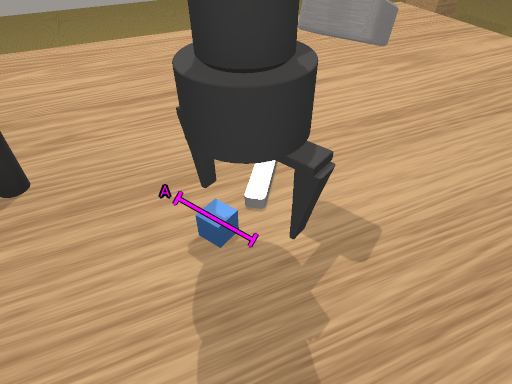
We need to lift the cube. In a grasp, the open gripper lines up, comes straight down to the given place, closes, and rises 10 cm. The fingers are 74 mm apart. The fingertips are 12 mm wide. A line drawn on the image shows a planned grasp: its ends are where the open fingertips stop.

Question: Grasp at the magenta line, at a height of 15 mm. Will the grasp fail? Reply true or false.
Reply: false
